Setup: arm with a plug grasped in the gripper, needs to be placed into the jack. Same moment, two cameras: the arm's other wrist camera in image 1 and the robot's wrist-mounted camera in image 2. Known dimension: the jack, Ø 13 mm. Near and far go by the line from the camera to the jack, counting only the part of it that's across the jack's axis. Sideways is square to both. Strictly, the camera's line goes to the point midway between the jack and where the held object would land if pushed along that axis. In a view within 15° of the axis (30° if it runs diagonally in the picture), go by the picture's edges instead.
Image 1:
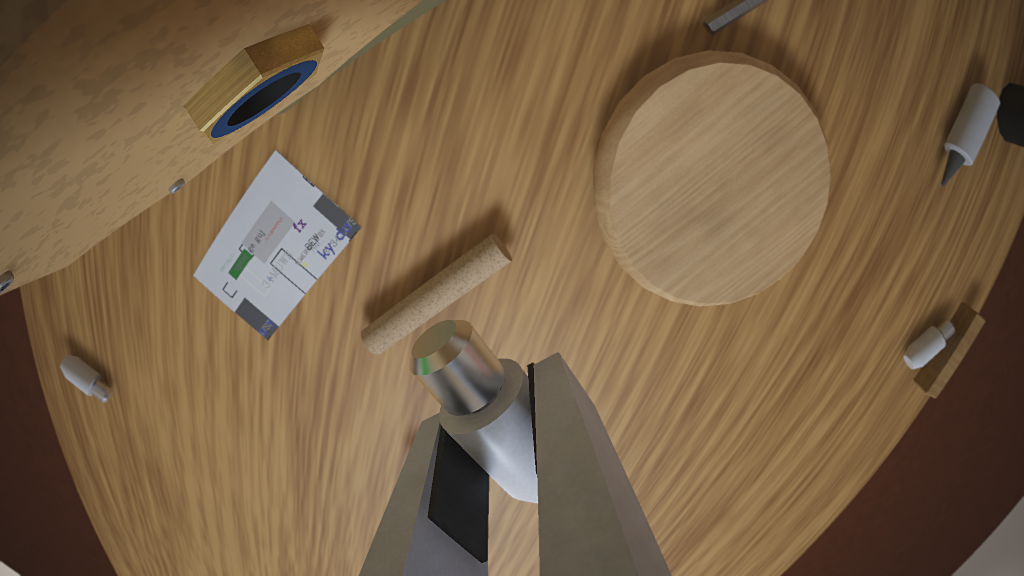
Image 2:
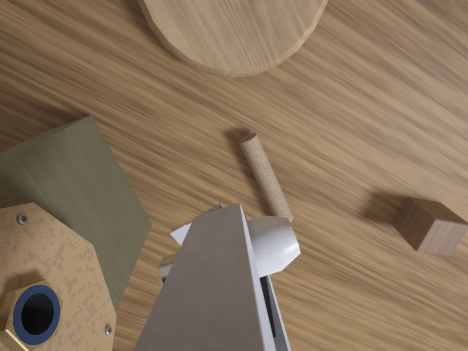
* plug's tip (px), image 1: [433, 338]
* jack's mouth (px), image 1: [263, 99]
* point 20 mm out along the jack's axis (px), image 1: [337, 208]
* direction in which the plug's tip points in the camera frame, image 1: [-0.51, -0.74, -0.44]
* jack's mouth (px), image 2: [38, 313]
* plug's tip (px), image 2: [163, 278]
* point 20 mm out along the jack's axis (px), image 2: [91, 298]
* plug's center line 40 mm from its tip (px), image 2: [283, 238]
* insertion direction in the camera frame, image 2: [-0.95, 0.30, 0.11]
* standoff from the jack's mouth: 45.8 mm
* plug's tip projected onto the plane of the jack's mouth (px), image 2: [38, 313]
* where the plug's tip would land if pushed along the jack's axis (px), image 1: [264, 98]
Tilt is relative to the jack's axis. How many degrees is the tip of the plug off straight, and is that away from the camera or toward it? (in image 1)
3.2°, toward the camera
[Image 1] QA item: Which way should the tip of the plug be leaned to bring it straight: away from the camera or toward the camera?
The tip should be leaned 3.2° away from the camera.
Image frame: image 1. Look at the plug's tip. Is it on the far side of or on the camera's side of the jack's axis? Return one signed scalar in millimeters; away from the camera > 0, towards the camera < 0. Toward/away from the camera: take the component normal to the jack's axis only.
0.0
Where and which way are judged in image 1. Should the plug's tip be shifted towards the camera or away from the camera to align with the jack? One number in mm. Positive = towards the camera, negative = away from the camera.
0.0
